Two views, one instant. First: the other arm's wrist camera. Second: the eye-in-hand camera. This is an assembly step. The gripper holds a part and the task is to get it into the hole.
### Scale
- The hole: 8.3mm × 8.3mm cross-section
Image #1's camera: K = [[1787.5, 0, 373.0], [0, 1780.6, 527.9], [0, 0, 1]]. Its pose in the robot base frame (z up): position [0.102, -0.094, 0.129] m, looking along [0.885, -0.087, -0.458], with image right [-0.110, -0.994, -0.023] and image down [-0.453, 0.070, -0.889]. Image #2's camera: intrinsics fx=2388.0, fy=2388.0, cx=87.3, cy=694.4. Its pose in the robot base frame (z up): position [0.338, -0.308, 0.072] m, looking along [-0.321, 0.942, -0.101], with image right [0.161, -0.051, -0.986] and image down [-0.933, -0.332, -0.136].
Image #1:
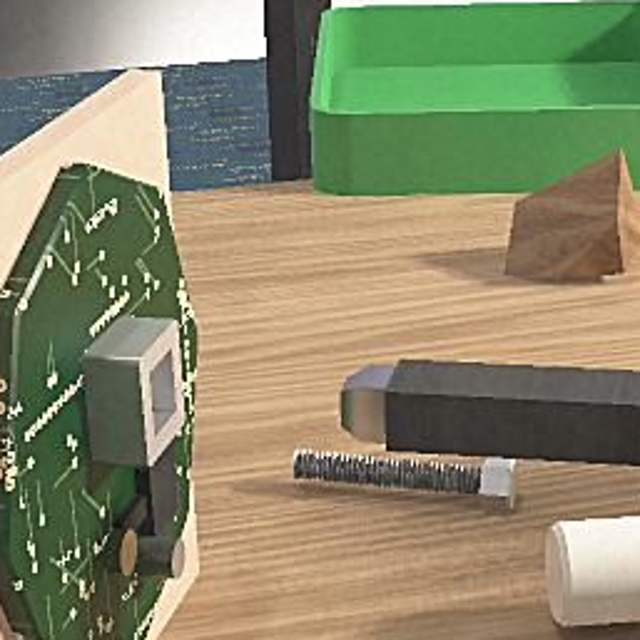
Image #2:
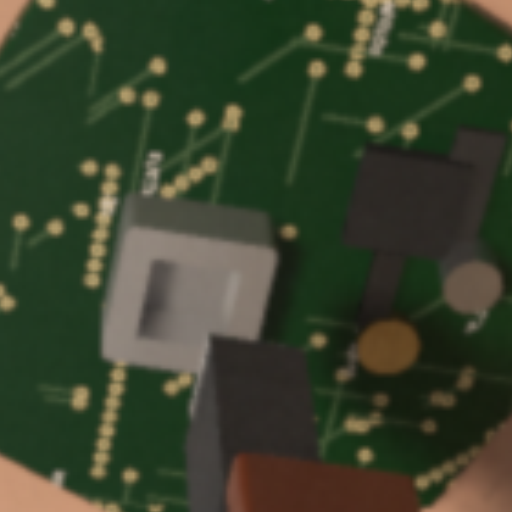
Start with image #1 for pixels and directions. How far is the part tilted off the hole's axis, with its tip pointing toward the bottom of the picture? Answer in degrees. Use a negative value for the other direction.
1
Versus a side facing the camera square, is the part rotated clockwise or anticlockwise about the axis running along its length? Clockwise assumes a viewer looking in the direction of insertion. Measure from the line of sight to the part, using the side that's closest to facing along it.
anticlockwise
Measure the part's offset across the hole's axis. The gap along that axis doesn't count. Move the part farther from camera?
No
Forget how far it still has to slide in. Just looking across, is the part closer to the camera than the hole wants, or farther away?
farther away
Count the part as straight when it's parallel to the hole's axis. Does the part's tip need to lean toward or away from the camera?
It needs to lean away from the camera.
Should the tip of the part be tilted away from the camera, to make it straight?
Yes
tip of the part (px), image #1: (344, 401)
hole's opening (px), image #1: (163, 392)
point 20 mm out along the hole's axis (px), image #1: (324, 403)
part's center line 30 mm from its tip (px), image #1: (591, 415)
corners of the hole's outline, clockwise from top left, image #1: (171, 347), (176, 410), (154, 437), (149, 373)
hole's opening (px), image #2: (188, 305)
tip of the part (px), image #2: (240, 362)
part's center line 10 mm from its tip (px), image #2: (246, 422)
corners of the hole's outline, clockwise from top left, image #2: (152, 258), (241, 272), (223, 350), (135, 337)
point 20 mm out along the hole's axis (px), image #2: (194, 419)
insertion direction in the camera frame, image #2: [0.00, -0.62, 0.79]
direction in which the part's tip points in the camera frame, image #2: [0.00, -0.59, 0.81]
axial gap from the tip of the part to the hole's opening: 21 mm
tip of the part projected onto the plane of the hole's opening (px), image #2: (229, 246)
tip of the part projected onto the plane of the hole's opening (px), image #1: (182, 390)
